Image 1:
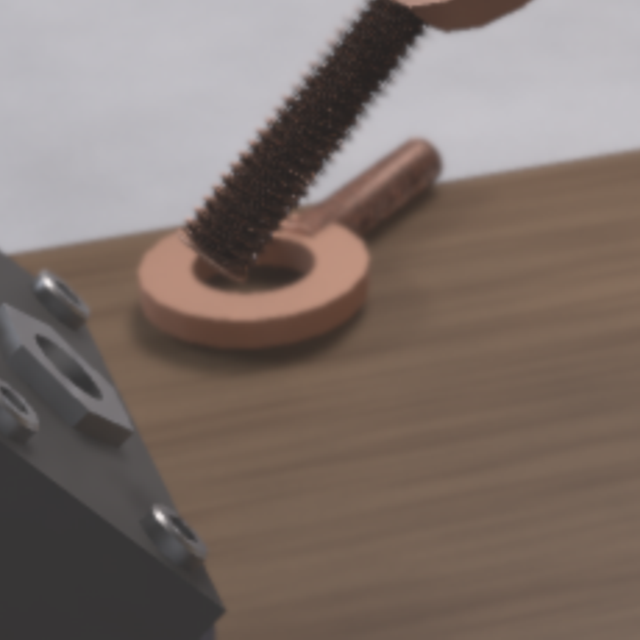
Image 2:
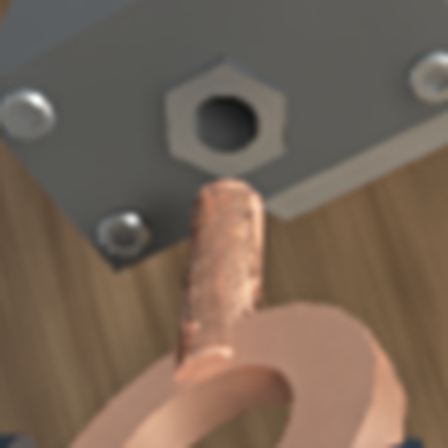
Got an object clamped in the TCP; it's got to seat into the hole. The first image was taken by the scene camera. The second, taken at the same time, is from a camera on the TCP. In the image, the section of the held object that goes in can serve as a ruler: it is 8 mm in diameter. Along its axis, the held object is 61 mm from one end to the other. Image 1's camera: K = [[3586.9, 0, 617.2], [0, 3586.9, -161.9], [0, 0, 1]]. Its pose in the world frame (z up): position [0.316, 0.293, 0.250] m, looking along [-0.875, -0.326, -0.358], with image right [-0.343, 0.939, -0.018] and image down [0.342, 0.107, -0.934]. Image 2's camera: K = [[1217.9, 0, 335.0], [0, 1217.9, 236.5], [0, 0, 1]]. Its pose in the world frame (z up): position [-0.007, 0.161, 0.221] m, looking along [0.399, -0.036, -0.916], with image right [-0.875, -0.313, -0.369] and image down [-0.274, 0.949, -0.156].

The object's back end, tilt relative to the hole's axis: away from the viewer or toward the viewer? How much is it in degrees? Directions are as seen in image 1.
2 deg away

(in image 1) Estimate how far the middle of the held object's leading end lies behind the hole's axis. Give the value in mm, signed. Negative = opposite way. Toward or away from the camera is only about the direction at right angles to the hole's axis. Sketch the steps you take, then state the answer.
Image 1: tip at (208, 258), hole at (68, 367)
Image 2: tip at (228, 210), hole at (225, 124)
Let g be the gap along the axis, d the offset away from image 1's camera, and s the offset to the right in image 1
s ≈ 2.2 mm
In image 1 it looks 15.5 mm out along the axis: 0.98 g + 0.2 d = 15.5
In image 2 it looks 1.5 mm across the axis (right is positive): 0.98 d + 0.18 s = 1.5
Solving: g = 15.6 mm, d = 1.1 mm
Answer: 1.1

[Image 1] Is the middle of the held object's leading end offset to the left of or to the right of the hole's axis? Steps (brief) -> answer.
Tip at (208, 258), hole at (68, 367)
Gap along the axis ≈ 15.6 mm
Pushed straight in, it lands at (88, 382)
Its miss has a component of 24.6 px to the right
Scale that way ≈ 11.13 px/mm
Offset = 24.6 / 11.13 = 2.2 mm
Answer: Right

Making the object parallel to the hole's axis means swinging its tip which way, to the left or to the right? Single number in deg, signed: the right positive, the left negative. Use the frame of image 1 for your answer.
-6
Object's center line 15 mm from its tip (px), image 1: (311, 126)
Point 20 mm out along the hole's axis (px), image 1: (224, 207)
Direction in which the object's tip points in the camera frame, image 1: [-0.61, 0.79, -0.05]
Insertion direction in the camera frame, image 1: [-0.70, 0.72, -0.01]
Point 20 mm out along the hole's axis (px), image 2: (213, 216)
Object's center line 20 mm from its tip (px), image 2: (222, 303)
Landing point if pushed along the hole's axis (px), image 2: (236, 139)
